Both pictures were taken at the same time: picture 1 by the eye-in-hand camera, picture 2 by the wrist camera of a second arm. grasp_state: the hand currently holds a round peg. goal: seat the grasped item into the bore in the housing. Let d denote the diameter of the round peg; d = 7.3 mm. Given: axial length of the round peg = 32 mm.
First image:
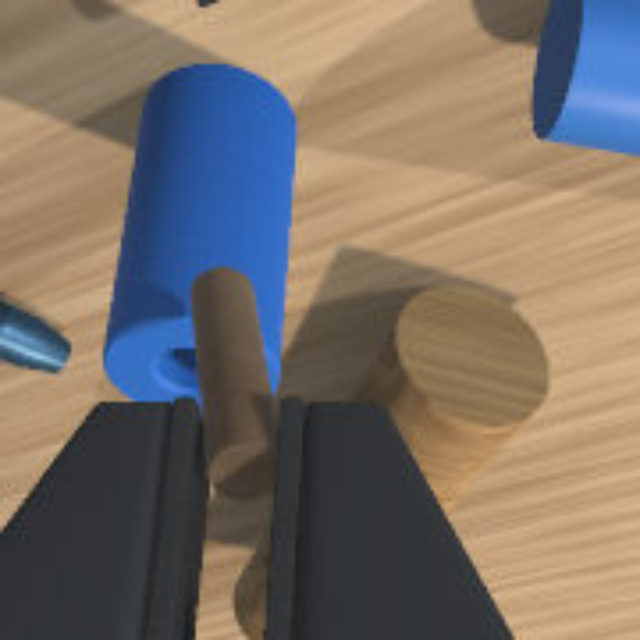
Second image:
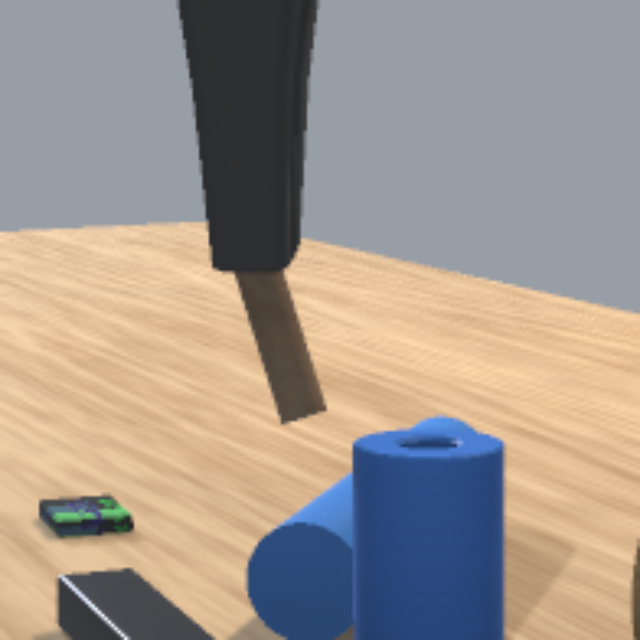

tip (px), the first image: [222, 294]
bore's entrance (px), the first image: [191, 373]
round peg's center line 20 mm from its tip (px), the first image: [236, 398]
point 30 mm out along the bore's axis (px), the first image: [167, 582]
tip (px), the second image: [304, 416]
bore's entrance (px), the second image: [428, 442]
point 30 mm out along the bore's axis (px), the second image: [427, 240]
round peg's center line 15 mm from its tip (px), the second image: [274, 322]
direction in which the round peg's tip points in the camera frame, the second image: [0.30, 0.95, -0.06]
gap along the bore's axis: 2.5 mm
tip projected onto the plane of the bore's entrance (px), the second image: [304, 433]
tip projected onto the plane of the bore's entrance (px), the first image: [224, 277]
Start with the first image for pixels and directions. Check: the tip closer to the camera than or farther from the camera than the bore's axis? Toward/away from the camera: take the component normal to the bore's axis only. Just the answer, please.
closer
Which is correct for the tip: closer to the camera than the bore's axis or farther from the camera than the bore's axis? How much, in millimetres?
19.9 mm closer
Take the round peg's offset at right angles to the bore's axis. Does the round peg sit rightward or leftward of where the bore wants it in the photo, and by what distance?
Rightward, 2.6 mm
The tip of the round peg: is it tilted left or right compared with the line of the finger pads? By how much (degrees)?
11 degrees left
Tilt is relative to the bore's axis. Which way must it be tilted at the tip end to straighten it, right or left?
right
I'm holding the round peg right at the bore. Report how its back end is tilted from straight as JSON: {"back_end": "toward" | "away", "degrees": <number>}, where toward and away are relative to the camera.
{"back_end": "toward", "degrees": 20}
